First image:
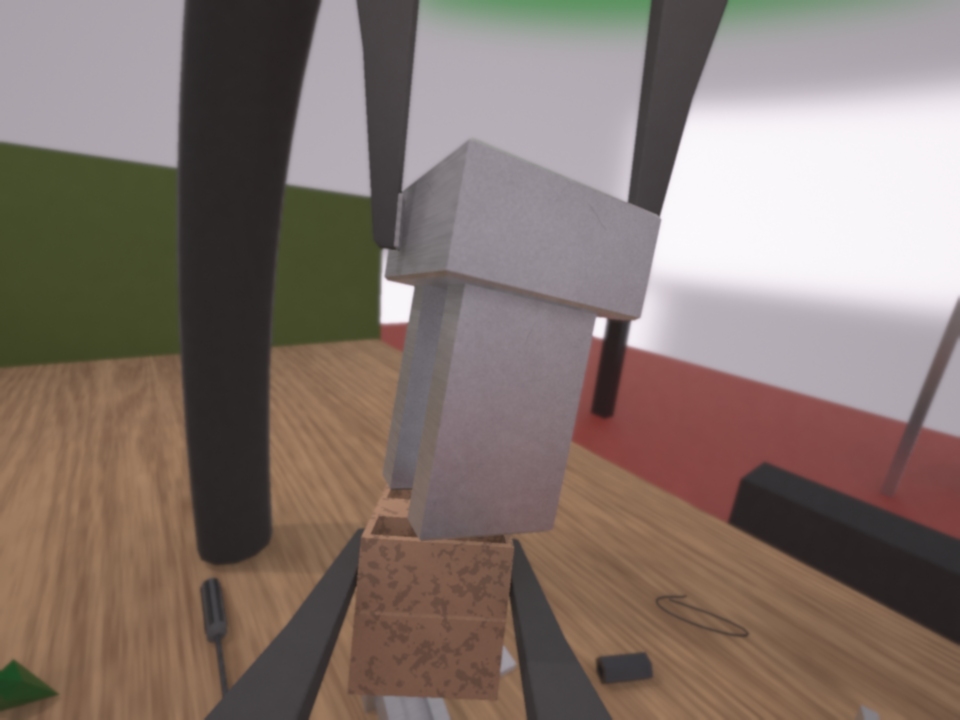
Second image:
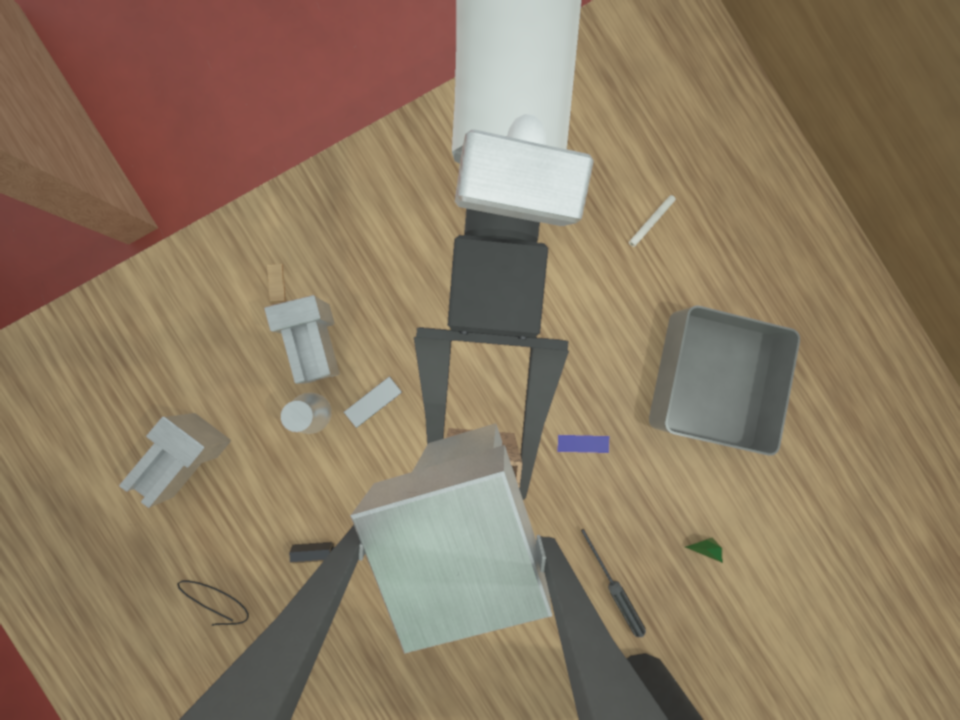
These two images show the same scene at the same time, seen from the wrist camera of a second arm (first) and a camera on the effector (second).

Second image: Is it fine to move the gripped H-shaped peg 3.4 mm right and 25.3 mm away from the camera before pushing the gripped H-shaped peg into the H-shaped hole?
Not yet. Tilt the gripped H-shaped peg's back end 4° right, pivoting on its tip. Roll it 23° clockwise, as seen from its back end. Then make that move, and slide it straight in.
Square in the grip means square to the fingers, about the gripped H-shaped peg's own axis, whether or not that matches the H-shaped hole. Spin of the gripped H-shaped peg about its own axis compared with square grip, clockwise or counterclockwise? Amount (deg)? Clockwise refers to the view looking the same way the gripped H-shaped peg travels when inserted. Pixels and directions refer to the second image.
counterclockwise, 23°
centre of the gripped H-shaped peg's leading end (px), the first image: (461, 504)
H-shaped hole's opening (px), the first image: (441, 510)
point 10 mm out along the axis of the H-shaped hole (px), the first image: (444, 483)
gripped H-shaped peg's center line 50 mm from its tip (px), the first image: (492, 338)
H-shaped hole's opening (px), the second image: (479, 496)
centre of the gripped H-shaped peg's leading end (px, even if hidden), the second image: (473, 465)
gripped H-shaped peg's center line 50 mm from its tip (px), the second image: (463, 510)
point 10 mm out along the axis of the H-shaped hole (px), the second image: (479, 504)
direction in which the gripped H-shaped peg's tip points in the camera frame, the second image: [0.05, -0.15, 0.99]
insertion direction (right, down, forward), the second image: [-0.03, -0.18, 0.98]
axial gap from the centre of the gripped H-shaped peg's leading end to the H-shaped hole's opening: 13.2 mm
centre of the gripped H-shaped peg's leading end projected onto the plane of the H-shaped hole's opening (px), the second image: (473, 455)
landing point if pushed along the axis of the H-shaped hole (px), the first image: (456, 546)
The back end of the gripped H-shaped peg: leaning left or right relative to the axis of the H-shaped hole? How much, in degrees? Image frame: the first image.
right, 5°
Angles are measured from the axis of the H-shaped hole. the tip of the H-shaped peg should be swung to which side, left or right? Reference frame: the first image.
right
